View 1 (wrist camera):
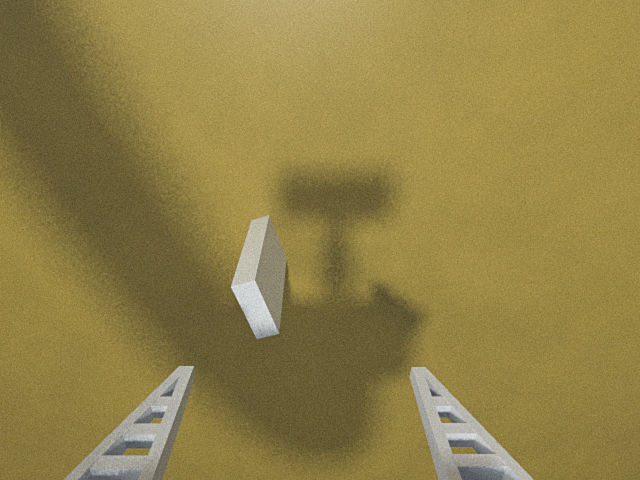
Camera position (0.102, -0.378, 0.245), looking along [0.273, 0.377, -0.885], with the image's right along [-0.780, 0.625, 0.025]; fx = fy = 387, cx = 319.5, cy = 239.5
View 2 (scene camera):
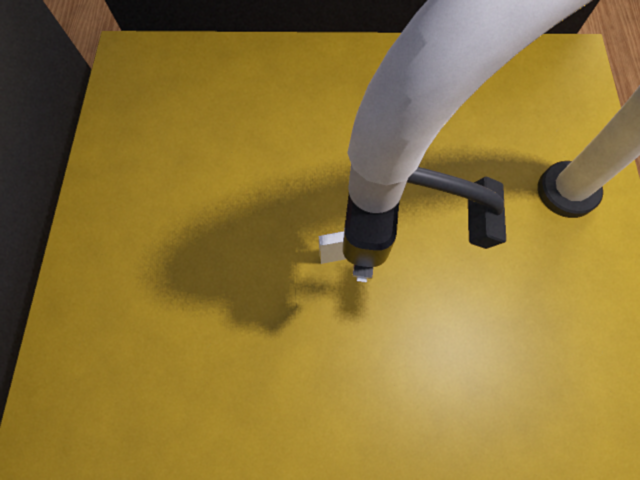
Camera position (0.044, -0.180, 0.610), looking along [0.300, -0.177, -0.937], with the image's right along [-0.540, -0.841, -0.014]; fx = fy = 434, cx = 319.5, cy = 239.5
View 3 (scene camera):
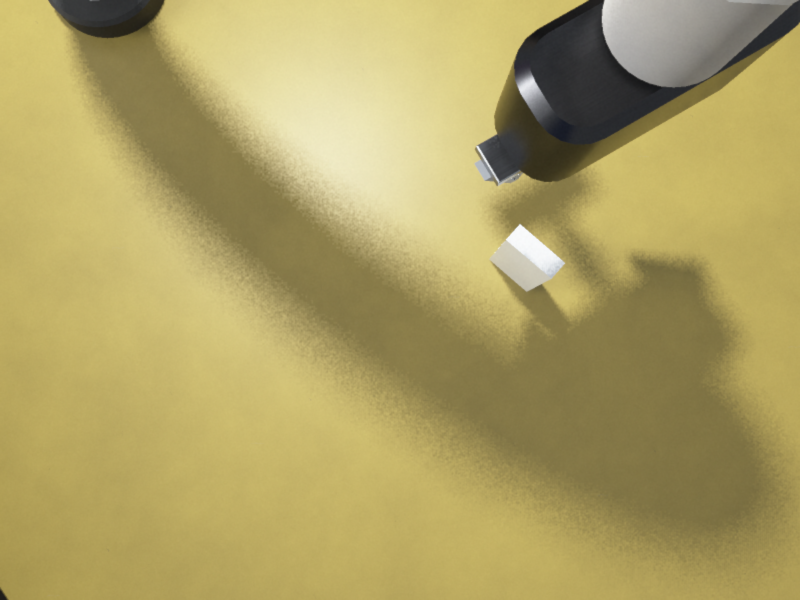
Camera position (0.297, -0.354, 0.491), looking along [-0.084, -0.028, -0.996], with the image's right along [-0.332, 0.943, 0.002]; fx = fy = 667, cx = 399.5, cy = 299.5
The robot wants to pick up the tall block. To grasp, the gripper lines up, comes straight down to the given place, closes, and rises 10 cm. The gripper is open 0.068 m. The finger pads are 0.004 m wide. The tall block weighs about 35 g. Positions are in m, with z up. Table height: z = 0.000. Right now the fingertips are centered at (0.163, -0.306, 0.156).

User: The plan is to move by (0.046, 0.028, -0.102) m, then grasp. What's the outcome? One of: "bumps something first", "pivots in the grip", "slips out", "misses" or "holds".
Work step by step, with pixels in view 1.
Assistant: Open fingertips: (220, 303) and (332, 304)
Their height above the table: 0.054 m
Way in: clear.
The fingers overlap it by 0.026 m from their tips.
Width at the pads: 0.014 m
Once gripped, the pads press on it about 10° from head-on.
Weight: about 35 g
Center of mass: (263, 270), 0.016 m horizontally from the middle of where it's gripped
The pads can hold that.
Answer: holds

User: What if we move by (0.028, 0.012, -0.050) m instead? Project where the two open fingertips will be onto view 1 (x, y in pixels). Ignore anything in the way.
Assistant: (199, 330) and (347, 331)

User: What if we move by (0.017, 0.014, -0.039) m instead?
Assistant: (214, 338) and (372, 339)

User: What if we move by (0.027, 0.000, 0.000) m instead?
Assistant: (136, 409) and (341, 409)

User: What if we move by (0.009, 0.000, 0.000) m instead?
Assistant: (174, 384) and (386, 385)

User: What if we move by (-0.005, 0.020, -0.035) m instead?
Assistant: (261, 326) and (426, 328)

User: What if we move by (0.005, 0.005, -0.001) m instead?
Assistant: (197, 384) and (406, 385)

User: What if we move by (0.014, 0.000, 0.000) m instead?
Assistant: (164, 391) and (374, 392)

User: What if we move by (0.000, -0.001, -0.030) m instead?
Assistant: (214, 309) and (391, 311)
